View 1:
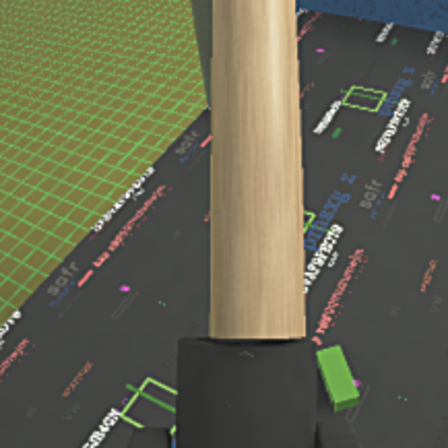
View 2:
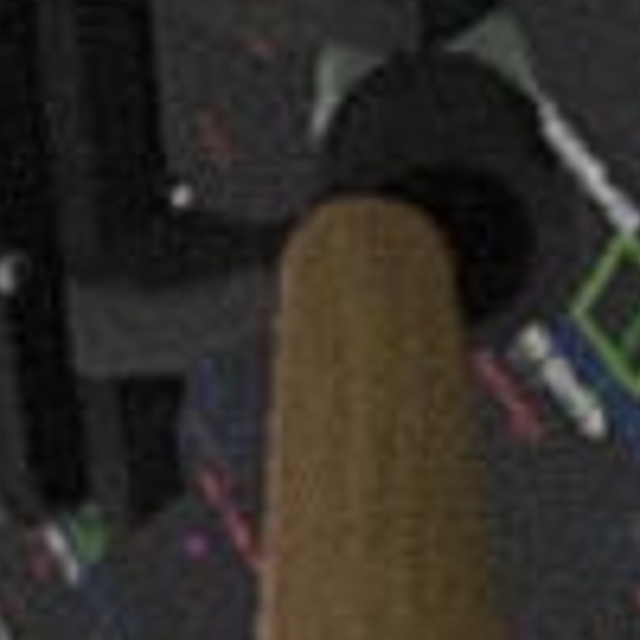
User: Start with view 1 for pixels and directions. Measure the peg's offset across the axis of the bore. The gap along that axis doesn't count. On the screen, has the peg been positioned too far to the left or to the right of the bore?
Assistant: It has been positioned too far to the right.
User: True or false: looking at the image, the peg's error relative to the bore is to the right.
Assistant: True
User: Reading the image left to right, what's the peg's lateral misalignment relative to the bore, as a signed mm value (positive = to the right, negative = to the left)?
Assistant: +2 mm
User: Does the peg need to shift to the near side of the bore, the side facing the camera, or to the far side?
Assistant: far
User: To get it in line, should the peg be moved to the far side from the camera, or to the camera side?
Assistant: To the far side from the camera, 7 mm.
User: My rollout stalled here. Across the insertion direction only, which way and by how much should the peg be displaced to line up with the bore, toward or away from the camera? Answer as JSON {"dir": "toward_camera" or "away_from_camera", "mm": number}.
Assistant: {"dir": "away_from_camera", "mm": 7}
